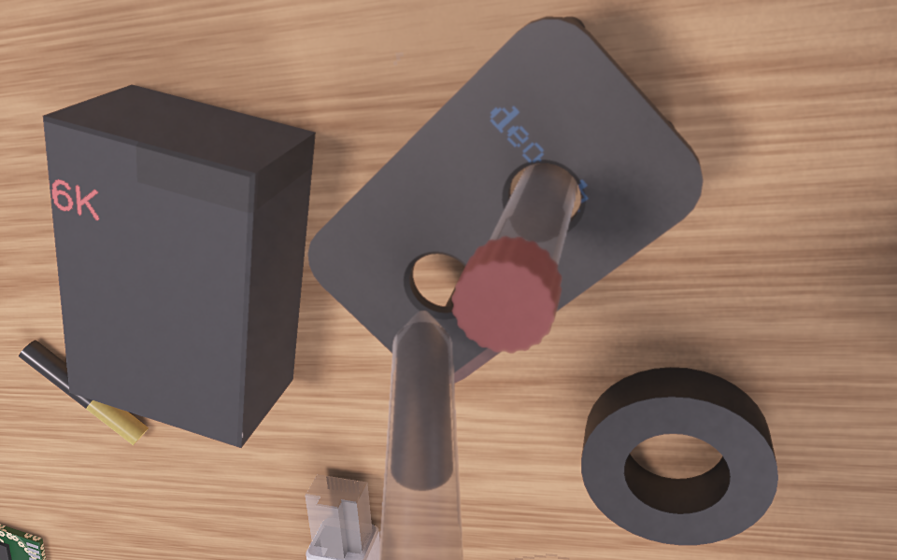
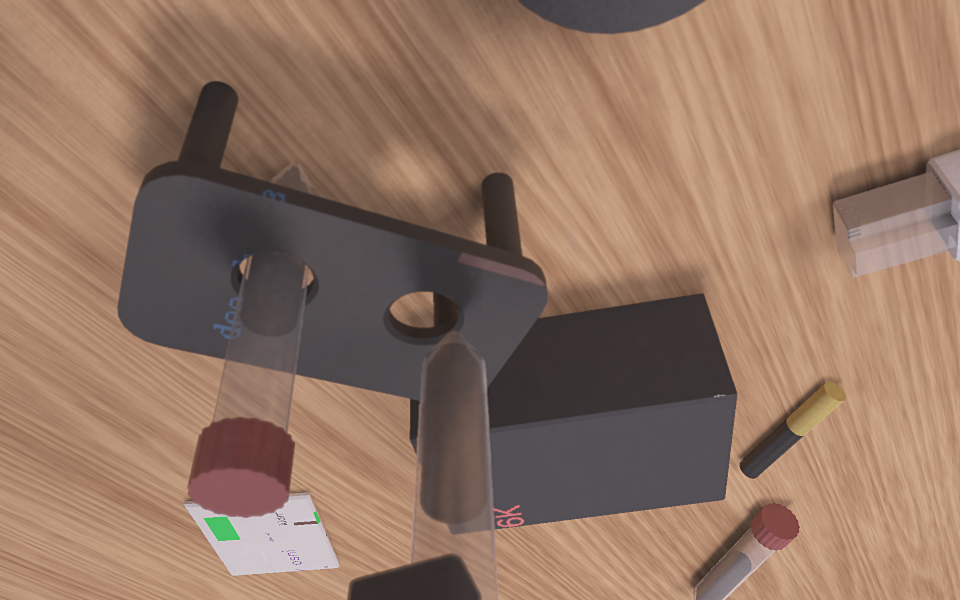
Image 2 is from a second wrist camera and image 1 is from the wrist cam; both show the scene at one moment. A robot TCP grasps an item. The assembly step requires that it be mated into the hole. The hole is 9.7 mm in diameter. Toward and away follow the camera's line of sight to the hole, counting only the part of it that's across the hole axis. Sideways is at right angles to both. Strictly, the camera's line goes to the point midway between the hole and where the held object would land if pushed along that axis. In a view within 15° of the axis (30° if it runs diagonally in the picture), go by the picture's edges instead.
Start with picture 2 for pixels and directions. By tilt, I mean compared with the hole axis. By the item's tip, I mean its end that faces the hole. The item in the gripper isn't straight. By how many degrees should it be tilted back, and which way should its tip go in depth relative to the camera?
16°, tip toward the camera
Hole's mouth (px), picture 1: [439, 286]
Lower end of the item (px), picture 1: [422, 316]
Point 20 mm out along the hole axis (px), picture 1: [398, 359]
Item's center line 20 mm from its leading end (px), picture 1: [422, 408]
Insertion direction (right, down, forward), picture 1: [0.24, -0.44, 0.86]
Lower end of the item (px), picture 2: [454, 337]
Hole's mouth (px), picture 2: [423, 319]
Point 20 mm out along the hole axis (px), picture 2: [424, 444]
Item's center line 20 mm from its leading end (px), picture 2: [453, 435]
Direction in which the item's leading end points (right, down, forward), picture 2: [-0.03, -0.52, 0.85]
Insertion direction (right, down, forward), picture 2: [-0.05, -0.73, 0.68]
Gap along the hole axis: 0.30 cm
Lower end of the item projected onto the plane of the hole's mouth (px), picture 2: [453, 320]
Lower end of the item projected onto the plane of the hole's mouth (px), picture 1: [428, 306]
